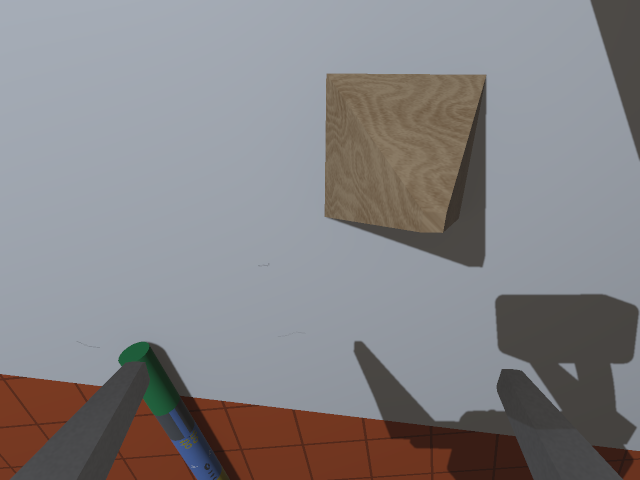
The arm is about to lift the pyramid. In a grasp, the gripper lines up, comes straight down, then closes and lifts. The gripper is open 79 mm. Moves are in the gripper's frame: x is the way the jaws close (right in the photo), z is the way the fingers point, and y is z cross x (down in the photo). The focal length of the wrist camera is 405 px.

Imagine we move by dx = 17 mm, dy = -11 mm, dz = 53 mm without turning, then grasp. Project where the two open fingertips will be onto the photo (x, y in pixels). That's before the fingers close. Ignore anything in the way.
(255, 222) and (499, 226)

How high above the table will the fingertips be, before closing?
44 mm

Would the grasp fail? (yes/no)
no

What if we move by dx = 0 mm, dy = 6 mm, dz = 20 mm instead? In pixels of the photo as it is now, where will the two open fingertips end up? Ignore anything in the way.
(179, 331) and (467, 336)

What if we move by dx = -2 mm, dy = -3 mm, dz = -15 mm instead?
(106, 417) and (522, 426)

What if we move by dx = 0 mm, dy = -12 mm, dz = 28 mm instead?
(179, 257) and (470, 262)
